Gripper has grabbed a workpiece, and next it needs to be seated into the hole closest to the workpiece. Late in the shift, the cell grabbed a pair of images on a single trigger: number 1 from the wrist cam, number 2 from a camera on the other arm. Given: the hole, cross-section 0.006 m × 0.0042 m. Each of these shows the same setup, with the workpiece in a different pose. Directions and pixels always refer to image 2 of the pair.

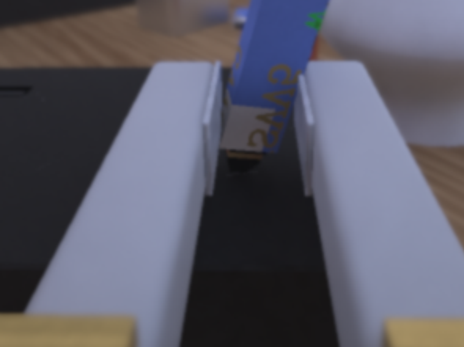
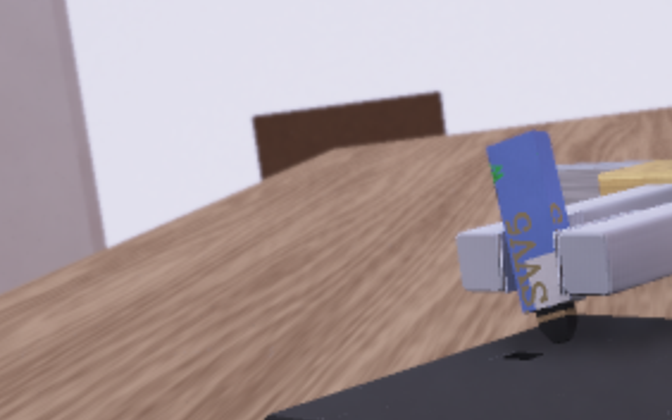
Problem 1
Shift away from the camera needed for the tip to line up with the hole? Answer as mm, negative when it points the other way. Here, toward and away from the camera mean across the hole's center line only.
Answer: -4.2
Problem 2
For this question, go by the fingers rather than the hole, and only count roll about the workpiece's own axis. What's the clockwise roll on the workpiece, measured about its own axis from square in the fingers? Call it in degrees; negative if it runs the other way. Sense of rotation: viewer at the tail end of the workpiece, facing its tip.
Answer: -11
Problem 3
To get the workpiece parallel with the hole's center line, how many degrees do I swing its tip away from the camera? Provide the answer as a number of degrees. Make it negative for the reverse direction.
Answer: 16
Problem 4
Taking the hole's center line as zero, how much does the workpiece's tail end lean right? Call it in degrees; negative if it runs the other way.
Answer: -5
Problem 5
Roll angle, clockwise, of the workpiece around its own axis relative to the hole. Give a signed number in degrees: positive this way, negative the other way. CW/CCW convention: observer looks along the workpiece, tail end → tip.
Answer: -12
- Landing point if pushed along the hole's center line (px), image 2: (563, 345)

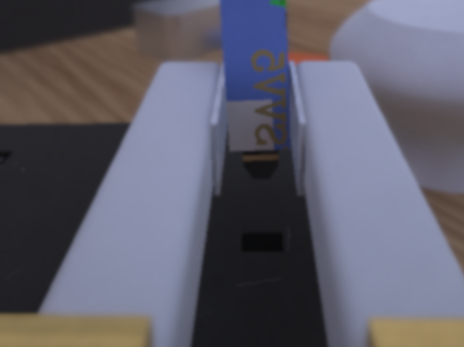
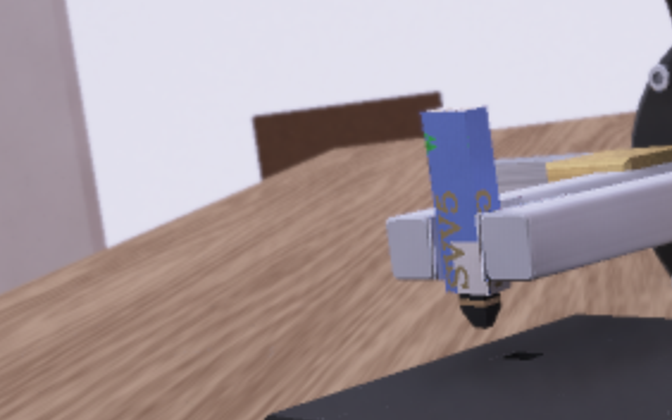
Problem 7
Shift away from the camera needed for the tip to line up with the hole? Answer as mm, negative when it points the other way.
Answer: 5.1
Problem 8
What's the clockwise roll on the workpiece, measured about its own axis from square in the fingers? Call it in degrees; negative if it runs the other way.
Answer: 0
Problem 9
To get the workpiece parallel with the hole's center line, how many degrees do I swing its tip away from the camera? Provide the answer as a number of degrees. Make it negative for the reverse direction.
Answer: -3
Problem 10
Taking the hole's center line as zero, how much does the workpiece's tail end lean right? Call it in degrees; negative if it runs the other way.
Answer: 0
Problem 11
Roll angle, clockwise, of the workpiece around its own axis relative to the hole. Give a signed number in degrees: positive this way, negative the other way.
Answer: 0
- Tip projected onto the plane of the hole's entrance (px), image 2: (489, 367)

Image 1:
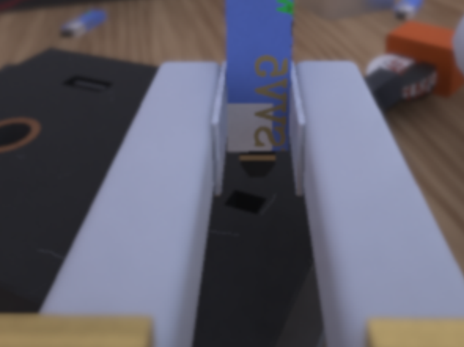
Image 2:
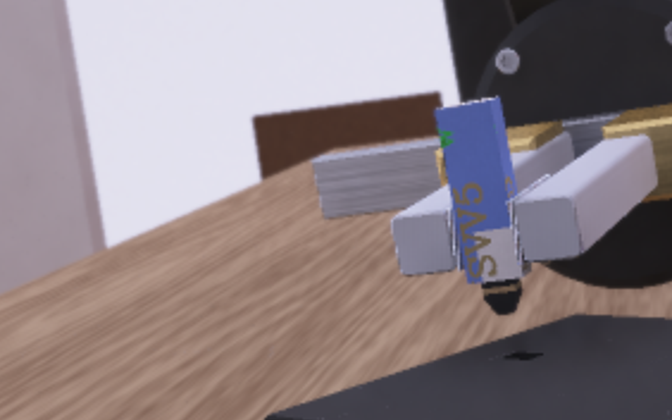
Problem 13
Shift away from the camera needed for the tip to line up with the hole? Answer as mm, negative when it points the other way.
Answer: -2.1
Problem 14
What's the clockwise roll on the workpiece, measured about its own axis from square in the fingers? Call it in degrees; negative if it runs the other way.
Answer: -2
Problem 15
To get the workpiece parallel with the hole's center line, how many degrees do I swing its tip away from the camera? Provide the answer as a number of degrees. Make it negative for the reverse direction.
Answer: -1
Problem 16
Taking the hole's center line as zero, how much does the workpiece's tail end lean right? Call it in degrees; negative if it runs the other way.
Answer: -3
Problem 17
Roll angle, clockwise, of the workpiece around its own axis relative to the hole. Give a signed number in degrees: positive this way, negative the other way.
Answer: -26
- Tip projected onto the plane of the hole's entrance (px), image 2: (512, 354)

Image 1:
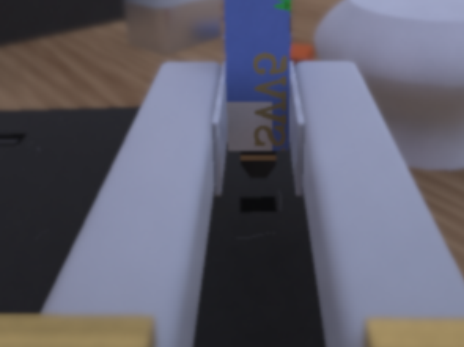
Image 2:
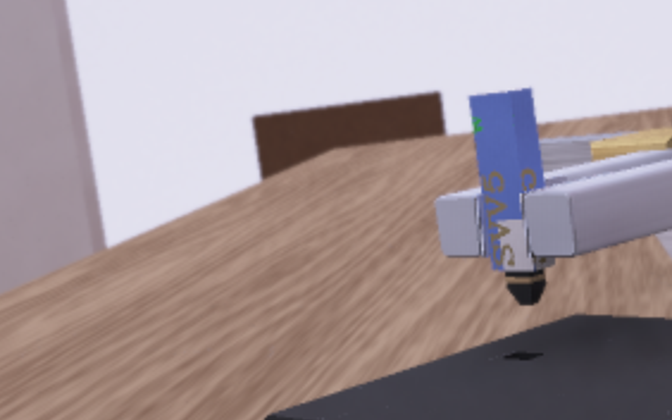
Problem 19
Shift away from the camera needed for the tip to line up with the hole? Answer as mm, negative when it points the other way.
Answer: -2.2
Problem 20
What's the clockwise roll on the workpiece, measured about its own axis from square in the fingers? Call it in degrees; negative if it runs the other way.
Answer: 0
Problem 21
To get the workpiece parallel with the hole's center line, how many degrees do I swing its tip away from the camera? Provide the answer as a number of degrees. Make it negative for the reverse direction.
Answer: 1
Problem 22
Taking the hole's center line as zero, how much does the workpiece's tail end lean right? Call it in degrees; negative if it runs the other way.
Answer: -1
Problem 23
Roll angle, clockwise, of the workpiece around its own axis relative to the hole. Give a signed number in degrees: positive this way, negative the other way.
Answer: 2
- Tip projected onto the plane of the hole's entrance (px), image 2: (535, 351)

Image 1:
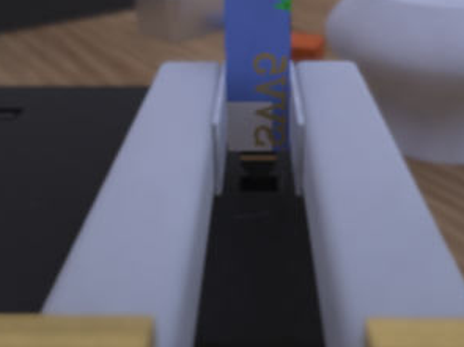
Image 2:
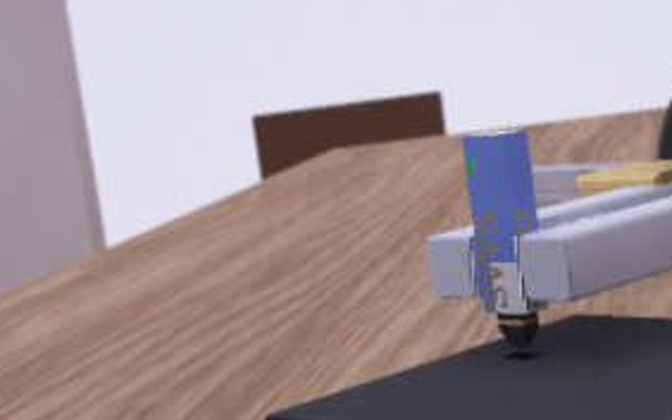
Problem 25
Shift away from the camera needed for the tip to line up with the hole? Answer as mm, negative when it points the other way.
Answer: 0.0
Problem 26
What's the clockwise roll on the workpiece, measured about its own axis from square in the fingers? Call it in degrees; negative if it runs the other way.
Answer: 0
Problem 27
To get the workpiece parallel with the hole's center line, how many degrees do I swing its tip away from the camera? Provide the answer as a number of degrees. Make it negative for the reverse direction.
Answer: 0
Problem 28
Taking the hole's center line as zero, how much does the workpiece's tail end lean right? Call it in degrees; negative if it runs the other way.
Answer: 0
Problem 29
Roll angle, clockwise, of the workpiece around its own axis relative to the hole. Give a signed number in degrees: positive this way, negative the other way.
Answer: 0
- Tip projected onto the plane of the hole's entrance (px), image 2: (522, 356)

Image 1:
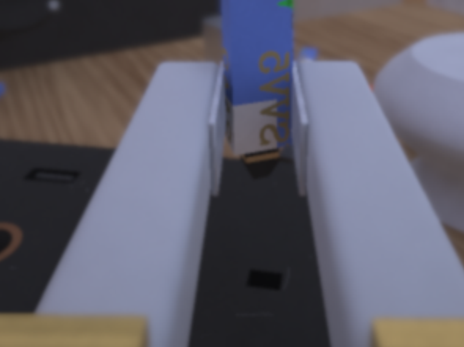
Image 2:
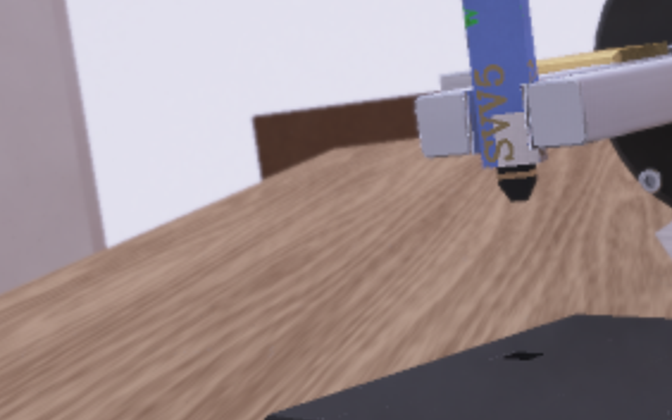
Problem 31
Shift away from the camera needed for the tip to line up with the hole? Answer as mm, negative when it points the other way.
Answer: -2.6
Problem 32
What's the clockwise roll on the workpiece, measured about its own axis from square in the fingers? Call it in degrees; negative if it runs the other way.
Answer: -18
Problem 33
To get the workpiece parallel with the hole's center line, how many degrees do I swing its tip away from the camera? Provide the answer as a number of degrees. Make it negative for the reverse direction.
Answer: 0
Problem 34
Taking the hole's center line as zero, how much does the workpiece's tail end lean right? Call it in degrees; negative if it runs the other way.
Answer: 0
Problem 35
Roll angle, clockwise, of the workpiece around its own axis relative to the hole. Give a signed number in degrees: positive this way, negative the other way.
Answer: -28
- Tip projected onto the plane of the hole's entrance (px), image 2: (539, 350)
